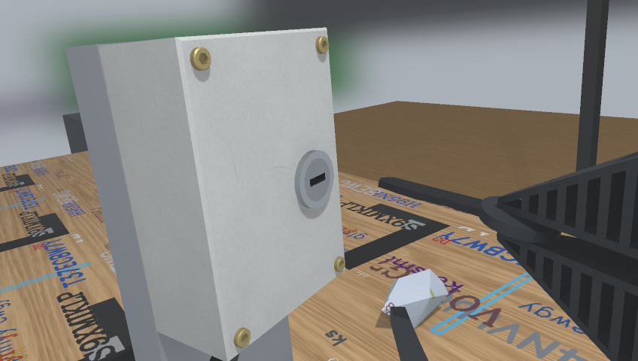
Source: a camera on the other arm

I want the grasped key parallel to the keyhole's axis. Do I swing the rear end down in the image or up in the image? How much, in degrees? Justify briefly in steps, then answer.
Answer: Leading end at [379, 182]
30 mm back along its center line: [479, 207]
If it were straight, that would be at [477, 193]
The difference has a component of 14.5 px down in the image
At about 3.57 px/mm, that's 14.5 / 3.57 = 4.1 mm
Its rear end leans asin(4.1 / 30) = 8° that way, so its leading end points up in the image
Final answer: up, 8 degrees

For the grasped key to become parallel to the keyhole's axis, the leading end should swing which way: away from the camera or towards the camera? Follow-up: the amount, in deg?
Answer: away, 18 degrees
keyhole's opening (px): [317, 179]
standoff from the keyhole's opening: 23.3 mm
